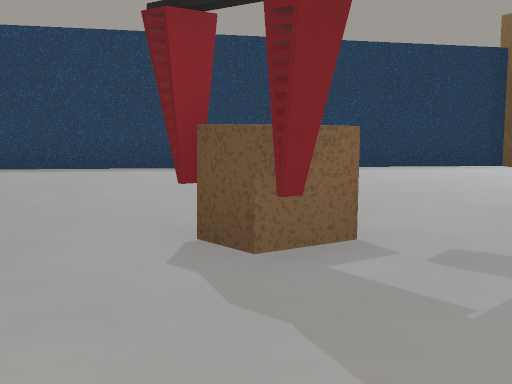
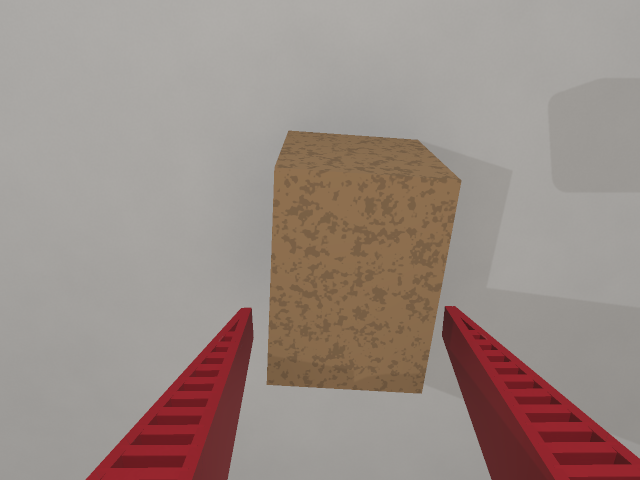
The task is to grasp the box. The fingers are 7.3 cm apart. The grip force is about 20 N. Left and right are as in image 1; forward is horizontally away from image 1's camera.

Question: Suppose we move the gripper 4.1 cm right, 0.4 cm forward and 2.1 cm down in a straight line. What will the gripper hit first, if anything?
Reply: The box
